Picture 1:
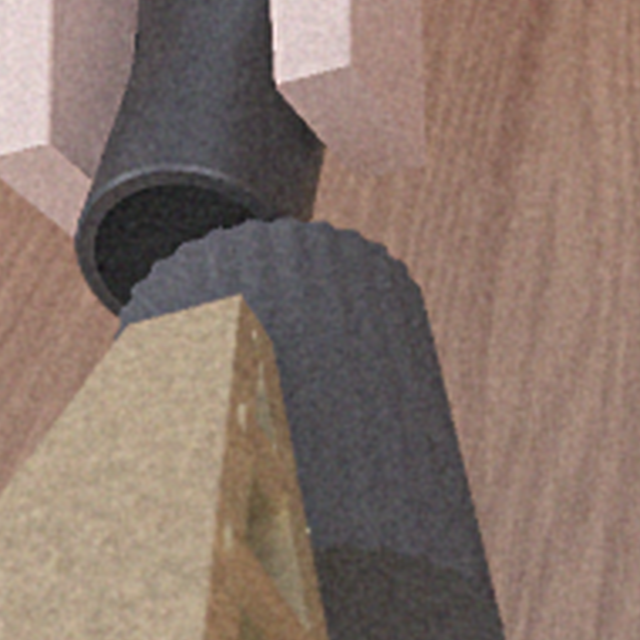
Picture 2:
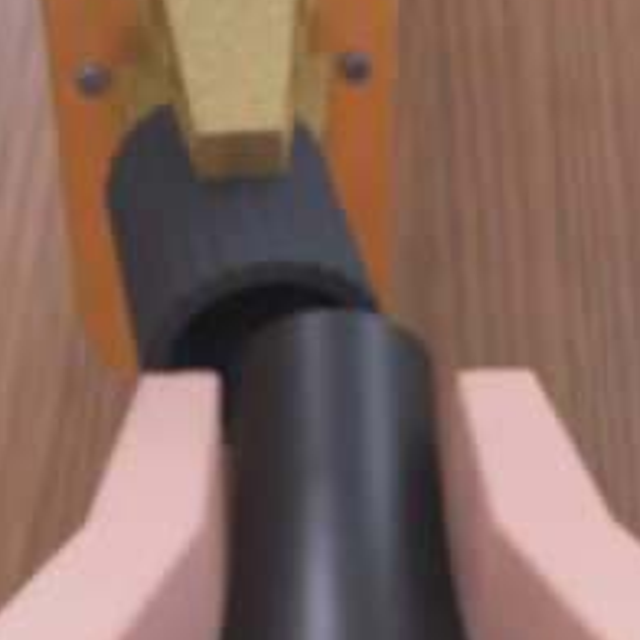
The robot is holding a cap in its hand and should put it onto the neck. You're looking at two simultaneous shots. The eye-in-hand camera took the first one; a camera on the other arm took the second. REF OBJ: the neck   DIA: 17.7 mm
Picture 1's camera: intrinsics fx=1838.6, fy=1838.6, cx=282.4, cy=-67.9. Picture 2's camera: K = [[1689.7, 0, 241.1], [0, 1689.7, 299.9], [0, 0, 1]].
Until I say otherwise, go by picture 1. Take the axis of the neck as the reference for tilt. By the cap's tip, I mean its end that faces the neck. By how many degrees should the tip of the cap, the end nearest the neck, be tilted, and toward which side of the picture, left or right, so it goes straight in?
14° to the right
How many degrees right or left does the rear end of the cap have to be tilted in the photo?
14° left.
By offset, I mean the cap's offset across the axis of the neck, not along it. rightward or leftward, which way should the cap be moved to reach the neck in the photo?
leftward
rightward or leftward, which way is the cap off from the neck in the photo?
rightward
